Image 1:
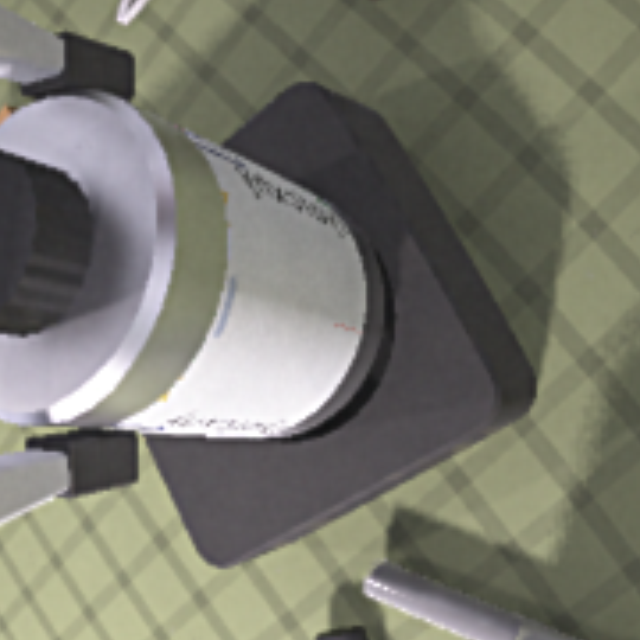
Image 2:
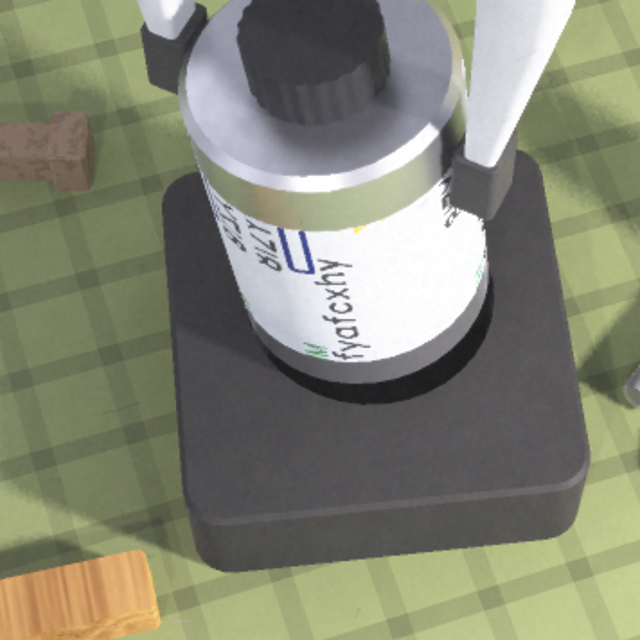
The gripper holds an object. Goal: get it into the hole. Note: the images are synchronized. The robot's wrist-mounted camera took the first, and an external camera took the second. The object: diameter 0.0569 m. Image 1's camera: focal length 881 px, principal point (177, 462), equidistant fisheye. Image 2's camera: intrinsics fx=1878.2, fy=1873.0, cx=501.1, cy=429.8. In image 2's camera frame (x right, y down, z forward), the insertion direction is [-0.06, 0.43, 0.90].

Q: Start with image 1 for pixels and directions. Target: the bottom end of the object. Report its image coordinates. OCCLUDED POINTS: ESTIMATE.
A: (275, 314)
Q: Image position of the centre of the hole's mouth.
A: (282, 319)
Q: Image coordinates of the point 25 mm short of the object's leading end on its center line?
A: (212, 297)
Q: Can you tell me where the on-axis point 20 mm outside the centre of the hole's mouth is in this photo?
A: (233, 319)
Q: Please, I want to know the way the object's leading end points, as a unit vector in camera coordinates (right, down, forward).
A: [0.61, 0.00, 0.79]
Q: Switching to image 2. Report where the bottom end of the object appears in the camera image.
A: (366, 282)
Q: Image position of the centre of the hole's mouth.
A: (370, 293)
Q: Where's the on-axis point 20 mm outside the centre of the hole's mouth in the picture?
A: (370, 250)
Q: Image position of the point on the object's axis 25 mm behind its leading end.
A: (352, 220)
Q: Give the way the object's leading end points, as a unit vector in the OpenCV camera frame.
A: [0.06, 0.48, 0.87]
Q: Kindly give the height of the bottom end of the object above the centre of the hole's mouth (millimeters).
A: 3.8
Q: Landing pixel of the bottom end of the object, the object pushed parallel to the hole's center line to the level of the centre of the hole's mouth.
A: (367, 290)
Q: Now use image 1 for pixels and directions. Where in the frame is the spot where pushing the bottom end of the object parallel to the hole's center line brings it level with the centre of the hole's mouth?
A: (283, 314)
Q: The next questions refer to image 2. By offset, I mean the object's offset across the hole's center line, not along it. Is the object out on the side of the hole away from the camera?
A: Yes
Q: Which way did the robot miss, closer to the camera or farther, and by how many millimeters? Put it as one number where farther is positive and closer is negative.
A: +0.9 mm
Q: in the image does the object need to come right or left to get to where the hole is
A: right
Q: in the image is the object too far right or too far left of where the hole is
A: too far left
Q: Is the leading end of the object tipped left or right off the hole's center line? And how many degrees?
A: 7° right
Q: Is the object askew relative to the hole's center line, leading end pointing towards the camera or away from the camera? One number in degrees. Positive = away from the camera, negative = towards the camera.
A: -4
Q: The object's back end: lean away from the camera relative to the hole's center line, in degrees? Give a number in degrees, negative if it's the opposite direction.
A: 4
